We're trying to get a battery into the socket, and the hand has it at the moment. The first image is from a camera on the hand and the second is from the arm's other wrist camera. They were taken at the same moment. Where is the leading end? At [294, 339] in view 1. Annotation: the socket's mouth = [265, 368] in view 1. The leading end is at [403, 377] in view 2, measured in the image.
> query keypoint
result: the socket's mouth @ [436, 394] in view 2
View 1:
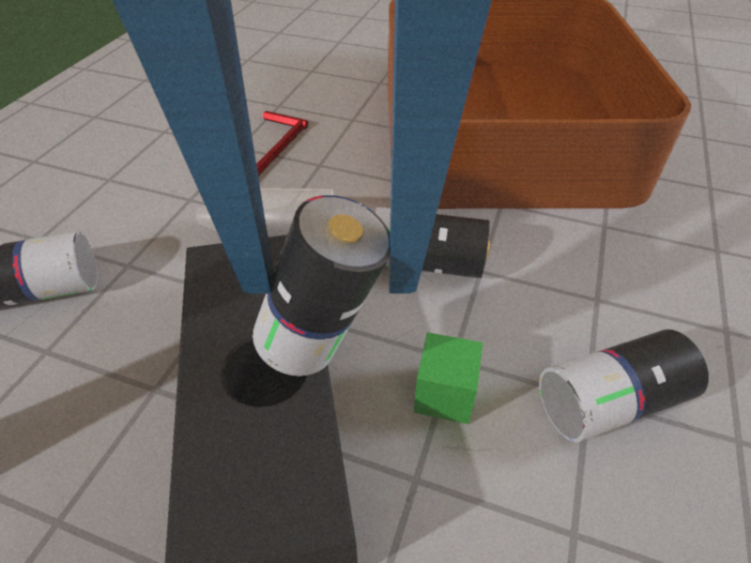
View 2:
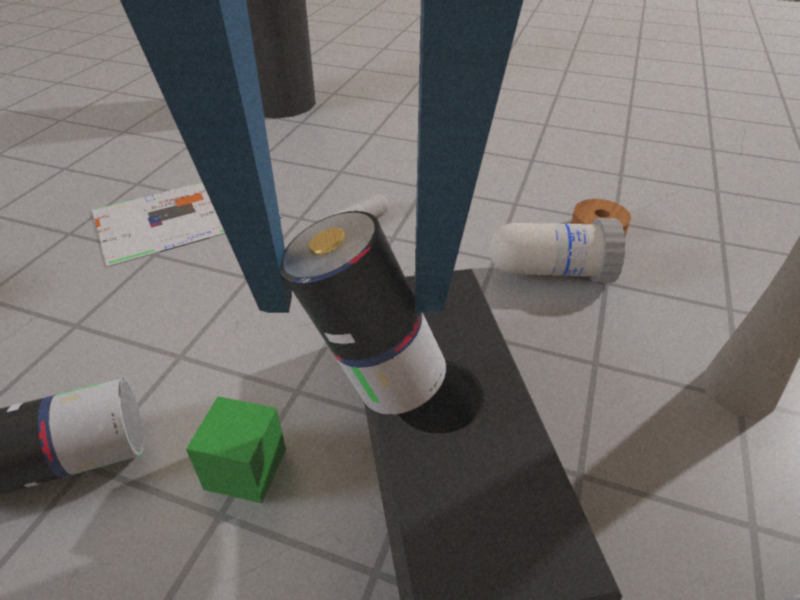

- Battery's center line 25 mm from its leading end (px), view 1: [316, 291]
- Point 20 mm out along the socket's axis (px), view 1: [256, 330]
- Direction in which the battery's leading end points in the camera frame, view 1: [-0.36, 0.63, 0.69]
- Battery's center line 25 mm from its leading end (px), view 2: [369, 317]
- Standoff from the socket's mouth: 11.4 mm
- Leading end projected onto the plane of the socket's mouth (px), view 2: [402, 402]
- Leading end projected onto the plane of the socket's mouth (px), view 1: [298, 360]
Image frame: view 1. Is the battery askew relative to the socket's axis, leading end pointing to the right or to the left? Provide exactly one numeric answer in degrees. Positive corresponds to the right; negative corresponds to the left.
-20
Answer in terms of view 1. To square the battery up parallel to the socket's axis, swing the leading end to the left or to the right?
Right
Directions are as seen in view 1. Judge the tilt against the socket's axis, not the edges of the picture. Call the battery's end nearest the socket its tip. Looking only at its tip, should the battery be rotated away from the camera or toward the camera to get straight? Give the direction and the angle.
Toward the camera, 8°
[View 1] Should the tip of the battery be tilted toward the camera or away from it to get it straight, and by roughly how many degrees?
Toward the camera, 8°
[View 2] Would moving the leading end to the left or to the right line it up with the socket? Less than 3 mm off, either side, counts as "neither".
Right
